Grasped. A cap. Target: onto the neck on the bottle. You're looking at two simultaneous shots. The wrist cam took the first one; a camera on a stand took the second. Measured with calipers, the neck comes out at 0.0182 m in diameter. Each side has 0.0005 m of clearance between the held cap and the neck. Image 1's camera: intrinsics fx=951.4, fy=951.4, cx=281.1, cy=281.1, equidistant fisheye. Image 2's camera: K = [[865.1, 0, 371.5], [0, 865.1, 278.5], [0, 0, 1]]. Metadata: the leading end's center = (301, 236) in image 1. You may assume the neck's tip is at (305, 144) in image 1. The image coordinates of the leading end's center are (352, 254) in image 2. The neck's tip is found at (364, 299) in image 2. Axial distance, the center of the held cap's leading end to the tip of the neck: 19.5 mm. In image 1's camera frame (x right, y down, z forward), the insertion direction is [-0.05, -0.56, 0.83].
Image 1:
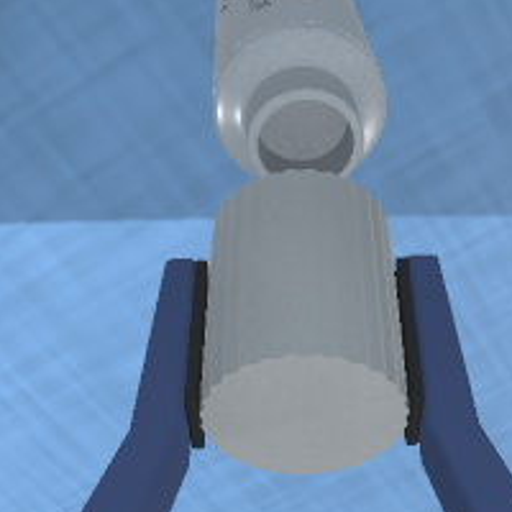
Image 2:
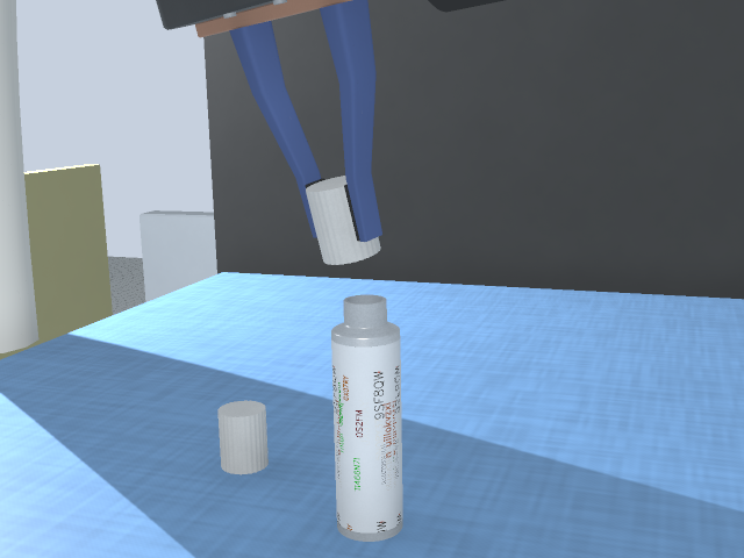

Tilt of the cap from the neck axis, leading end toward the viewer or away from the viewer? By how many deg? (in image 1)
toward, 12.1 degrees
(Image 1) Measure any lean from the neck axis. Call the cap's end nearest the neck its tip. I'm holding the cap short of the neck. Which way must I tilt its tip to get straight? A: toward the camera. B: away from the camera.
B
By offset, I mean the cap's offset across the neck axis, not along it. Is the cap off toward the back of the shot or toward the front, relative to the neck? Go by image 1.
Toward the back
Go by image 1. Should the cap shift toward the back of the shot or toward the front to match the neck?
Toward the front
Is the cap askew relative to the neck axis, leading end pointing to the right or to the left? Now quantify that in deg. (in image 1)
right, 4.4 degrees
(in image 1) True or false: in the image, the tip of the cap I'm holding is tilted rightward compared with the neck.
True
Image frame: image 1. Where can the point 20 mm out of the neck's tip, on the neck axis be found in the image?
(316, 208)
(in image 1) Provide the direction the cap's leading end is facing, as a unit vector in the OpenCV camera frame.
[0.00, -0.73, 0.69]
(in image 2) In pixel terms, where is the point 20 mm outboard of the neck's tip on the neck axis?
(363, 252)
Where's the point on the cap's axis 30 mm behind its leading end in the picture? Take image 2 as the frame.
(335, 184)
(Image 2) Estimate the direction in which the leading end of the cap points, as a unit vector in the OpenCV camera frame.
[0.22, 0.93, 0.30]
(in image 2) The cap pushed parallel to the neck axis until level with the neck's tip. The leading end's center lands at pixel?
(353, 300)
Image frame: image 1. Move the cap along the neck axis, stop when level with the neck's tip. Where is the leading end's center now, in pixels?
(293, 171)
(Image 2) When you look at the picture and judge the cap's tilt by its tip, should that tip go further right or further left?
The tip should go further left.
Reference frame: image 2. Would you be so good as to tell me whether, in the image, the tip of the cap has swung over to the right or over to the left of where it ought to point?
It has swung 11.6° over to the right.
